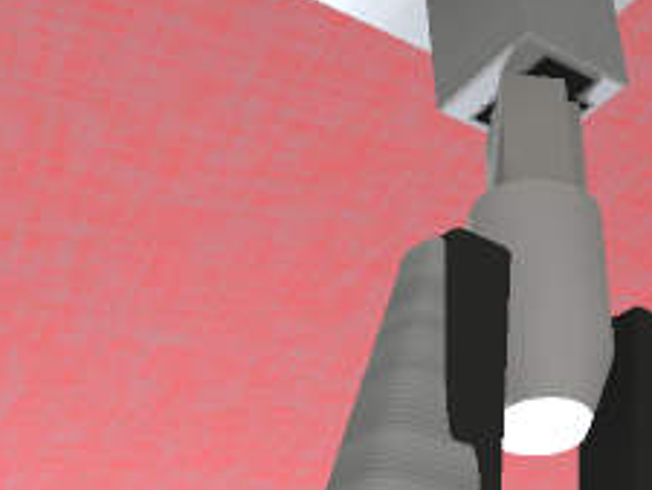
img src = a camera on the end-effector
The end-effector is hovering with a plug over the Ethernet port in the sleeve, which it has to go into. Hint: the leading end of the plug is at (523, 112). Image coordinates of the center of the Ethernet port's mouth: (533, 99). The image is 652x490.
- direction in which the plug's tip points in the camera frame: [-0.08, -0.86, 0.51]
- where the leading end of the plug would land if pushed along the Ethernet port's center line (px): (522, 107)
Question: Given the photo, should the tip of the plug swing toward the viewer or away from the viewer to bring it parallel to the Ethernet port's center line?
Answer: toward
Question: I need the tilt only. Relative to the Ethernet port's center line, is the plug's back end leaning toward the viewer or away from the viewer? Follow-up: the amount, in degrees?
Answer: 3° toward
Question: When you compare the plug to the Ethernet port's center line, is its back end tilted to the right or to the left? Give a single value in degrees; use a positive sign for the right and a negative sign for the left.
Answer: -3
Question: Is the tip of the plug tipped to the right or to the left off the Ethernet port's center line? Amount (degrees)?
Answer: 3° right
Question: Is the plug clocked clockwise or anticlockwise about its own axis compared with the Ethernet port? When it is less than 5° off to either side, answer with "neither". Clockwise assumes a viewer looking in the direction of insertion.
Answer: anticlockwise
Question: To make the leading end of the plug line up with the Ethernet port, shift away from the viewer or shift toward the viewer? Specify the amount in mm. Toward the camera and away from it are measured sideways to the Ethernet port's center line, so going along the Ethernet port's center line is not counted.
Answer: 1.1 mm toward
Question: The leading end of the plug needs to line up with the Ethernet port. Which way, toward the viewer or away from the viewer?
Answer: toward
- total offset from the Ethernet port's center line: 1.6 mm
